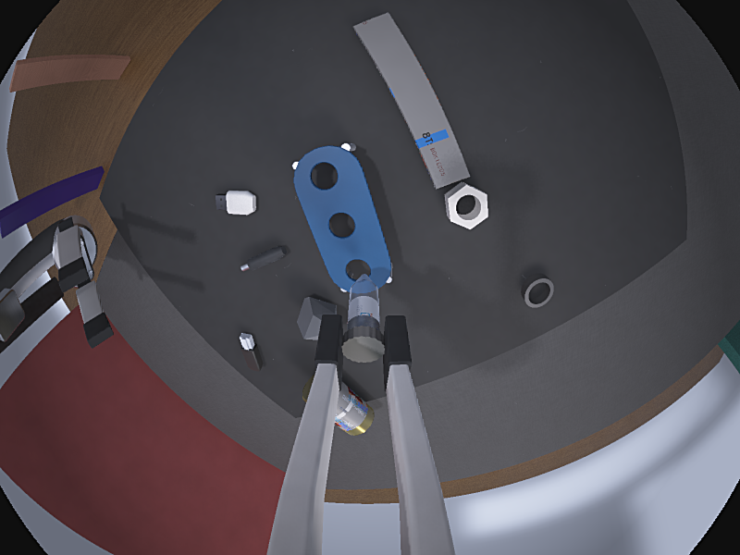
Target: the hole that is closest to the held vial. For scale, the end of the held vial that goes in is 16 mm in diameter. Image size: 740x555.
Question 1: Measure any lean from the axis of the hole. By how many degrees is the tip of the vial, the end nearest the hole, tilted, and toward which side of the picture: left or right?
7.7° to the left

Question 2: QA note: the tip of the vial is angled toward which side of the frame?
Left

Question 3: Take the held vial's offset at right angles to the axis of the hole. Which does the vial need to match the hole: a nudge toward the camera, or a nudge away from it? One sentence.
It needs a nudge away from the camera.

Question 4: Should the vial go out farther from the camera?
Yes

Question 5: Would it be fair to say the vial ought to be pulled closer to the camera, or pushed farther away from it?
pushed

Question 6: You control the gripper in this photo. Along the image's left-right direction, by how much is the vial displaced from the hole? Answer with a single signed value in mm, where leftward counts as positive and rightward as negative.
-5.0 mm

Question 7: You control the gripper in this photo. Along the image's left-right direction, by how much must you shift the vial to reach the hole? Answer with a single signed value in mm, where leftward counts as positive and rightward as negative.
+5.0 mm

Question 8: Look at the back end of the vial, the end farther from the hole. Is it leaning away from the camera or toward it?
Away
